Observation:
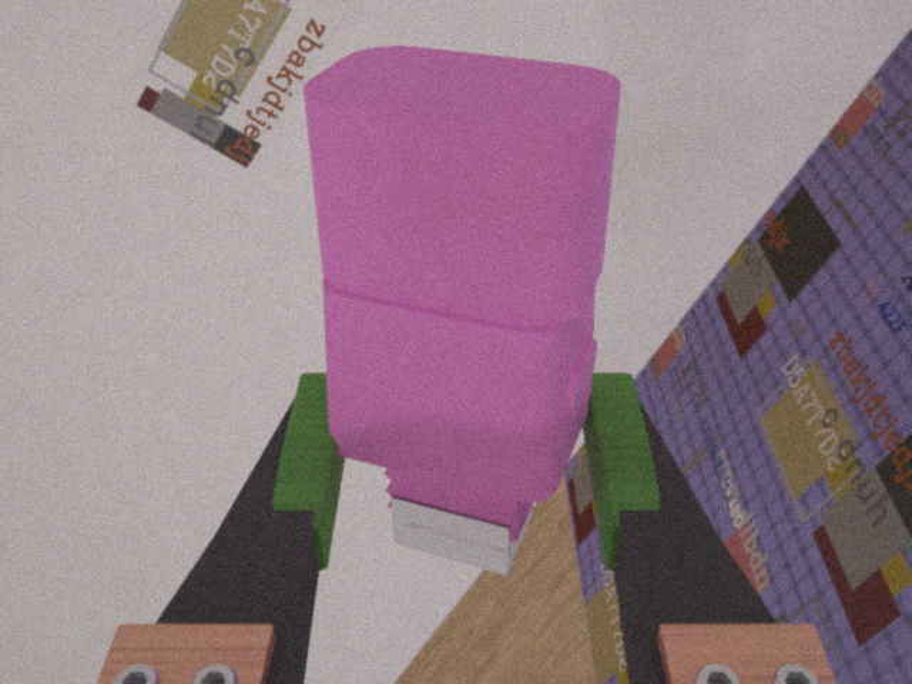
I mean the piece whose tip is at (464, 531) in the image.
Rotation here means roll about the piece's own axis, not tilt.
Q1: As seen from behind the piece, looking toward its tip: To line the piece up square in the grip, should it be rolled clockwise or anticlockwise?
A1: anticlockwise
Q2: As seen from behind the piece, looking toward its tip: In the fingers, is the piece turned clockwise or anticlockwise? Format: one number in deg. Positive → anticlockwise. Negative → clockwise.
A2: -20.0
